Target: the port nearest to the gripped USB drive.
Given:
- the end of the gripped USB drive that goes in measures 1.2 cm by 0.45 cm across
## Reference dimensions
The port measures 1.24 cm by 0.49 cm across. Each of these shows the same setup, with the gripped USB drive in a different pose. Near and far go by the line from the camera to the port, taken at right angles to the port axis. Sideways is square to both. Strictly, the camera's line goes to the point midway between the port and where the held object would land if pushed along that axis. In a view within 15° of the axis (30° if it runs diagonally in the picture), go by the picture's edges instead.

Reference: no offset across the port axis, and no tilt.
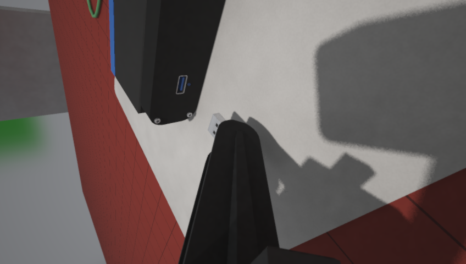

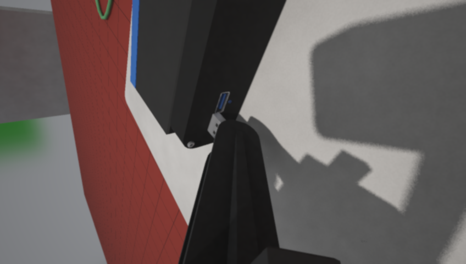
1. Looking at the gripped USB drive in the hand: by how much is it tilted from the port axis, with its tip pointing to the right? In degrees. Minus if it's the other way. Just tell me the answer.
0.0
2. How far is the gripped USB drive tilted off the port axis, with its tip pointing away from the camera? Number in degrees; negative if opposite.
0.0
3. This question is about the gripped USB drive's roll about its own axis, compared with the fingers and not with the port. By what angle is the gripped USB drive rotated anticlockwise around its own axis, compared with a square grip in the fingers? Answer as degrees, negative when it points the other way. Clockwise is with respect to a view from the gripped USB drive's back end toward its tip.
0.0
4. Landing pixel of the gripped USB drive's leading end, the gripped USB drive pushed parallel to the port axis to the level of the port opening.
(212,121)

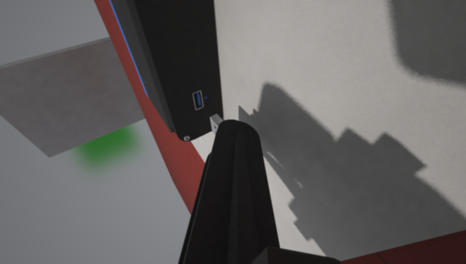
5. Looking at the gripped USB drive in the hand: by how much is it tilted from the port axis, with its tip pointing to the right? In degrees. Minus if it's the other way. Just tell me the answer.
1.4
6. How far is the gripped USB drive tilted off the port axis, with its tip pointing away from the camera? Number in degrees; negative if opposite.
-0.8
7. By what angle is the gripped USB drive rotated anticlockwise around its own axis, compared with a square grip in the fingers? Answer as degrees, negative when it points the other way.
22.0
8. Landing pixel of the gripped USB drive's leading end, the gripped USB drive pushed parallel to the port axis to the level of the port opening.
(196,101)

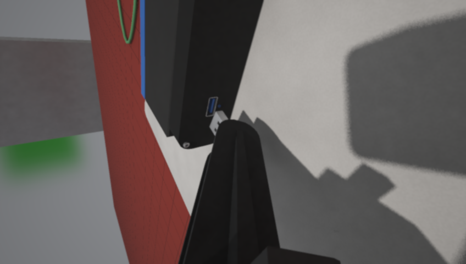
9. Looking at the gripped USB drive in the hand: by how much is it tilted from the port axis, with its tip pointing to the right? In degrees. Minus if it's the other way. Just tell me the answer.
6.3
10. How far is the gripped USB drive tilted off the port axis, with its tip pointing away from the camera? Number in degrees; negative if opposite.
-7.0
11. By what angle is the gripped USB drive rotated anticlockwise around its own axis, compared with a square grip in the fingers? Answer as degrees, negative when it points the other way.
0.2
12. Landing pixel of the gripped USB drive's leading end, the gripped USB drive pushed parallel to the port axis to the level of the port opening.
(206,107)

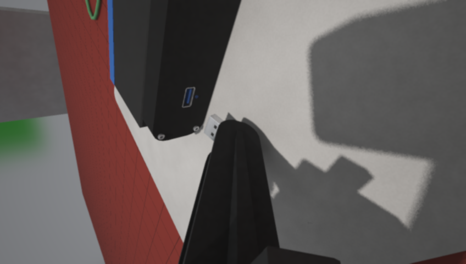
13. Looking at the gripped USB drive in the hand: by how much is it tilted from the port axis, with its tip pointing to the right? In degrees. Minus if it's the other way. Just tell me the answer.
-9.3
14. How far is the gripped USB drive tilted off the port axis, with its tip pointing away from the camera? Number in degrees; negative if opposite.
-10.2
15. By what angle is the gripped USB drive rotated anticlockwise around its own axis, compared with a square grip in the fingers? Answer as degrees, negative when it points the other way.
-2.4
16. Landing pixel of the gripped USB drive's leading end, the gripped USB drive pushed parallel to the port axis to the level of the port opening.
(191,101)

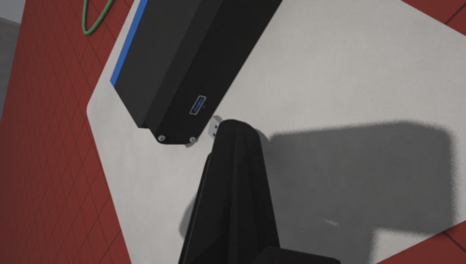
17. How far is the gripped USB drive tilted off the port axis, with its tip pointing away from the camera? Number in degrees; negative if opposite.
3.7
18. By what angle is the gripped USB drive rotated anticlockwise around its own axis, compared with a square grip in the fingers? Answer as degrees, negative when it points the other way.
0.1
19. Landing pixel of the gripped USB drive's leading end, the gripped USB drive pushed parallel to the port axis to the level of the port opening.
(195,104)

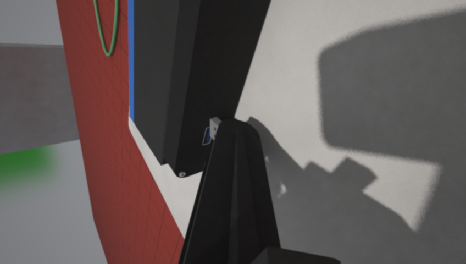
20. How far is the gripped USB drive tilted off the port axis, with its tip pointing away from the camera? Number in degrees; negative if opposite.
6.9
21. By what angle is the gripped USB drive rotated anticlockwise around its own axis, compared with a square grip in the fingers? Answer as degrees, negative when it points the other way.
10.0
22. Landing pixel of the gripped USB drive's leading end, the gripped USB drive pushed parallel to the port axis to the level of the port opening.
(212,125)

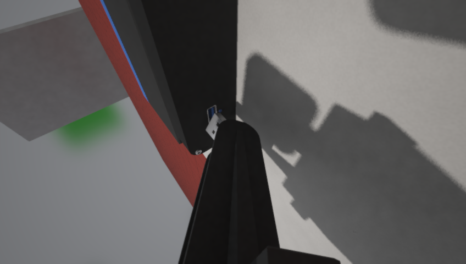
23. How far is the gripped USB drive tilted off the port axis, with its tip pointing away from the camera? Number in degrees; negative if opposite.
-0.4
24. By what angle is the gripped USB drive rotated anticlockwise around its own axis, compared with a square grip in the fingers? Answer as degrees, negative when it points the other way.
-12.3
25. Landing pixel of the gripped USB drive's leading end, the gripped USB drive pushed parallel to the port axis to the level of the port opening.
(209,117)
